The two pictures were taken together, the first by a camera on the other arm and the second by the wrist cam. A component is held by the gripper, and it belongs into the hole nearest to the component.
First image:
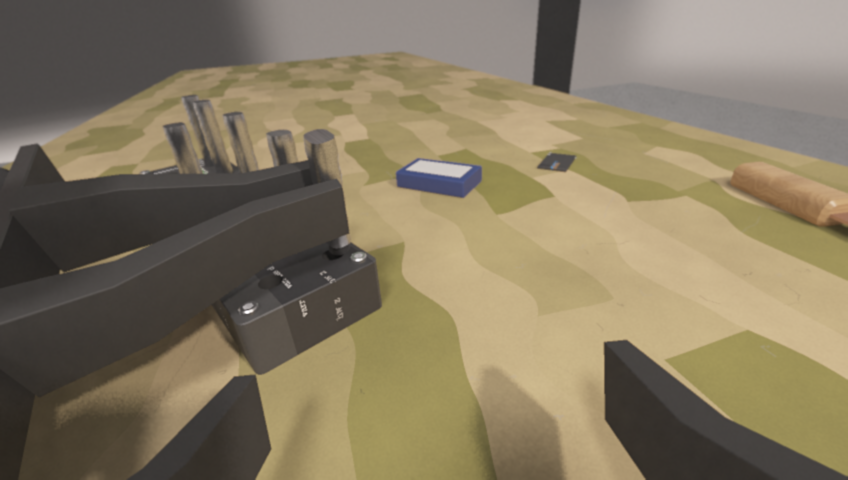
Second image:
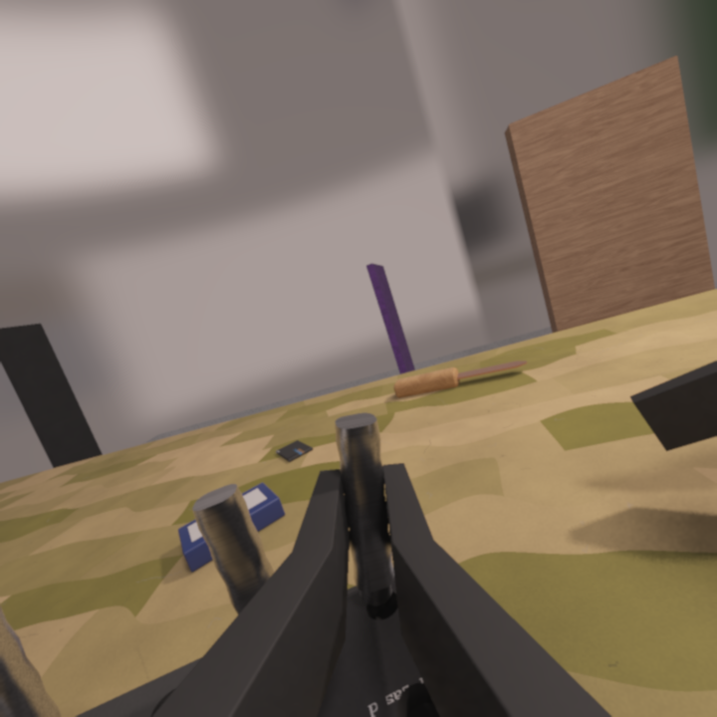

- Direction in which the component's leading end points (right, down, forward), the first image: [-0.01, 0.74, 0.67]
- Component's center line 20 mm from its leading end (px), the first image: (332, 208)
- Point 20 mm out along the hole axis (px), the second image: (358, 538)
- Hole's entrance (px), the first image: (333, 254)
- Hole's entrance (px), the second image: (382, 604)
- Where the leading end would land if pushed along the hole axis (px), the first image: (340, 250)
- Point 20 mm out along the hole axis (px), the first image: (323, 209)
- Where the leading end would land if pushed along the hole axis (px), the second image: (377, 595)
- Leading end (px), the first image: (339, 248)
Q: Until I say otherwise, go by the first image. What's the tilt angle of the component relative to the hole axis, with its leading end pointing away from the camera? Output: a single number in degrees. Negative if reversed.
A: +12
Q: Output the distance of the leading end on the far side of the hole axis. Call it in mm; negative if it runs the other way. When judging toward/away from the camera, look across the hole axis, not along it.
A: +2.1
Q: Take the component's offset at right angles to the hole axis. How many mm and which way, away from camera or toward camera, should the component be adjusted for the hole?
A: 2.1 mm toward the camera.
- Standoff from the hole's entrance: 1.0 mm
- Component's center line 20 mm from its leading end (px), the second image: (368, 526)
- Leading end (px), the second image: (375, 592)
